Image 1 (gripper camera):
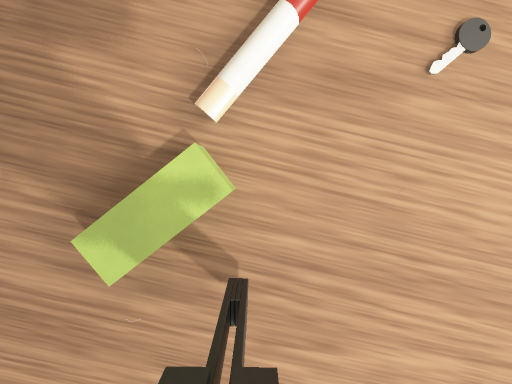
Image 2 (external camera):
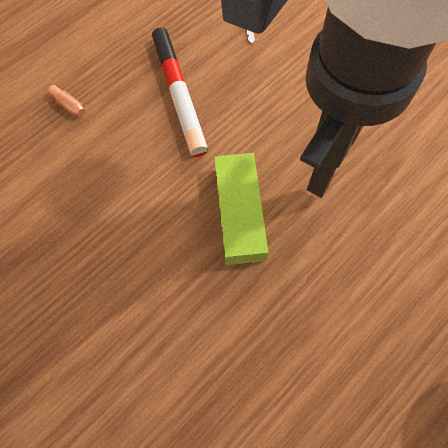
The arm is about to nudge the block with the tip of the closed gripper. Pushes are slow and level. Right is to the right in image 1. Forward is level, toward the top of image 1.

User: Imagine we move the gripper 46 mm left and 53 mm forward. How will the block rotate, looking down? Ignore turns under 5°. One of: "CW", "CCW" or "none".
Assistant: CCW
